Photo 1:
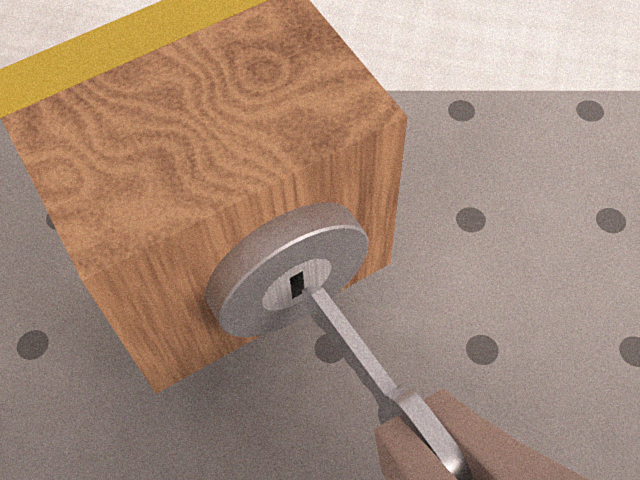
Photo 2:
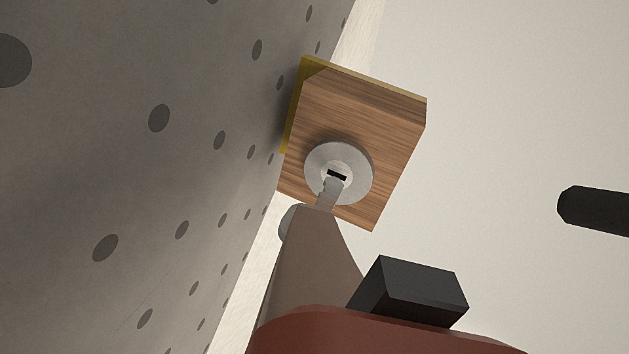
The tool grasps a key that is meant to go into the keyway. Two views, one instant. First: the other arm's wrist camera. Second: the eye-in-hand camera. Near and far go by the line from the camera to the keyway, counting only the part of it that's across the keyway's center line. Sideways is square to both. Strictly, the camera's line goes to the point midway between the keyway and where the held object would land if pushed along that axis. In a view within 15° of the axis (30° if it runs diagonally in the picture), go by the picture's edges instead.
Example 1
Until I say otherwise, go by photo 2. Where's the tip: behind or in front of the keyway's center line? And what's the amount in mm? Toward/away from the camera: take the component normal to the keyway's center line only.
Behind, 0.9 mm

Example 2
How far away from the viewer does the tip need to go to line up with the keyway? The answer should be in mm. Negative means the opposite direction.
-0.9

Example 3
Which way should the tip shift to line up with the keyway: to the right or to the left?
Left

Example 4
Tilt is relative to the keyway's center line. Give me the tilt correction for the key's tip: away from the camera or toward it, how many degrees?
Away from the camera, 2.9°

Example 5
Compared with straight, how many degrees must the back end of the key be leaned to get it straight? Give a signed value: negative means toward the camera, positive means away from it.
-2.9°
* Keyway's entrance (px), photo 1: [297, 285]
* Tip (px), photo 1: [307, 289]
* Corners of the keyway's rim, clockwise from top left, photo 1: [289, 277], [302, 270], [304, 292], [292, 299]
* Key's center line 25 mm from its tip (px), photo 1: [389, 400]
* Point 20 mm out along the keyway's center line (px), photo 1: [355, 373]
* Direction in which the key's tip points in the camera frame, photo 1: [-0.56, -0.72, 0.41]
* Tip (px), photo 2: [336, 179]
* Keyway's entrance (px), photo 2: [336, 175]
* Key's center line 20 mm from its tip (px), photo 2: [321, 205]
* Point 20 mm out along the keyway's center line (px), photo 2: [323, 198]
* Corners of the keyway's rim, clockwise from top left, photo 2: [328, 168], [347, 176], [344, 181], [326, 173]
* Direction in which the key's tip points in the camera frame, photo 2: [0.33, -0.49, 0.80]
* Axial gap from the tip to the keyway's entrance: 2.1 mm
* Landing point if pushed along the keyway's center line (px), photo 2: [337, 177]
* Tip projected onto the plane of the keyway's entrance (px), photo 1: [301, 280]

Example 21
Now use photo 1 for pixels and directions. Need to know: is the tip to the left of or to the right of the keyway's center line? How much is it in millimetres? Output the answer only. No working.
Right, 1.1 mm

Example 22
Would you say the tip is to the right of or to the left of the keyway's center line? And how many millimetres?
Right, 1.1 mm
